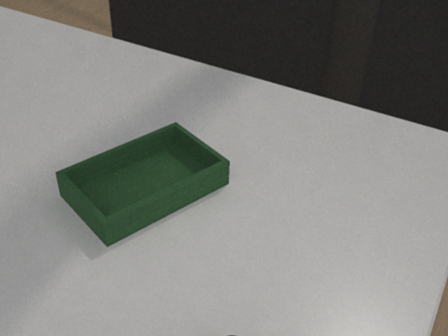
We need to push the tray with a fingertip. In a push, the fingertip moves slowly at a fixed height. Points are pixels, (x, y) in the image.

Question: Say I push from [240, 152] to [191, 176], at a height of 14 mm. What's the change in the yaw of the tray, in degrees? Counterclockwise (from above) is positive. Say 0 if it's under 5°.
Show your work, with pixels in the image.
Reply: In the image, it goes mostly left.
The center of mass is at [145, 182]. Projected to the push's height, it's at [144, 174].
The push's line passes below the center of mass.
Pushing left, below the center of mass, turns it clockwise.
Answer: -14
